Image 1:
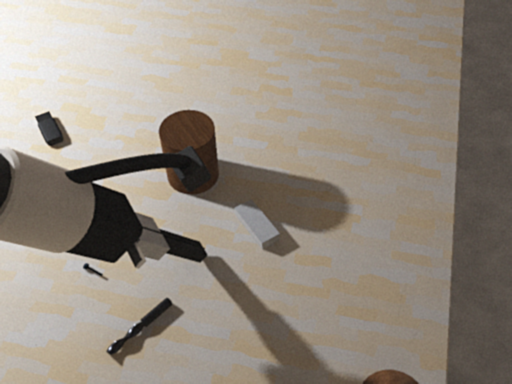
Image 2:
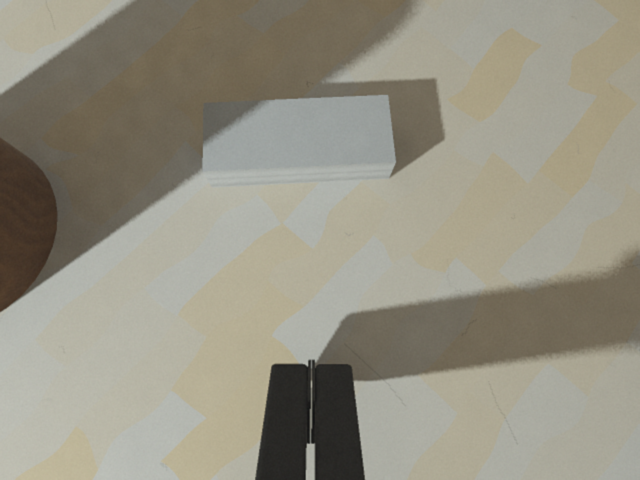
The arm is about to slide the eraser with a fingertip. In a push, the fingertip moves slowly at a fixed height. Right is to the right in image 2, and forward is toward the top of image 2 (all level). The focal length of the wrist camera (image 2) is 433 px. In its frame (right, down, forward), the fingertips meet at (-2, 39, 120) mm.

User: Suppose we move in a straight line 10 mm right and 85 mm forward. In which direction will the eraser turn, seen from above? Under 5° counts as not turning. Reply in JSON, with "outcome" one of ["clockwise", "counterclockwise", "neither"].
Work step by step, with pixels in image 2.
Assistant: The push goes from (311, 379) to (341, 107).
In image 2, it goes mostly up.
The center of mass is at (298, 141).
The push's line passes right of the center of mass.
Pushing up, right of the center of mass, turns it counterclockwise.
Answer: {"outcome": "counterclockwise"}
